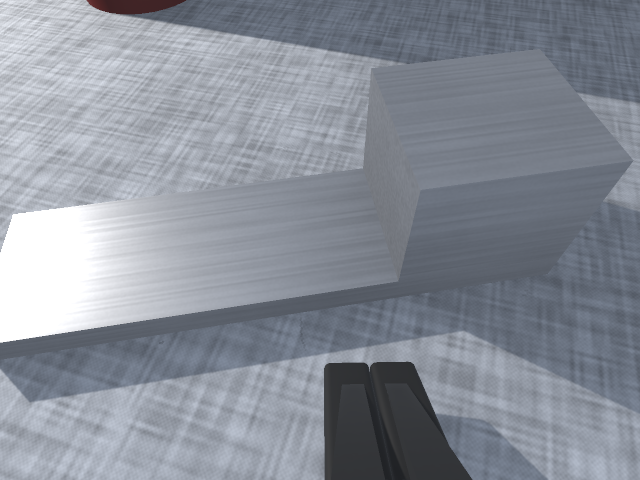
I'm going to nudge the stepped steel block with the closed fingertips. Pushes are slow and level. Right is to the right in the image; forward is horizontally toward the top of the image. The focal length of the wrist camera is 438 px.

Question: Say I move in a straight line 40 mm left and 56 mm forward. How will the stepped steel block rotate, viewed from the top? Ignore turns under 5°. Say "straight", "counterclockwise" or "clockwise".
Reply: clockwise
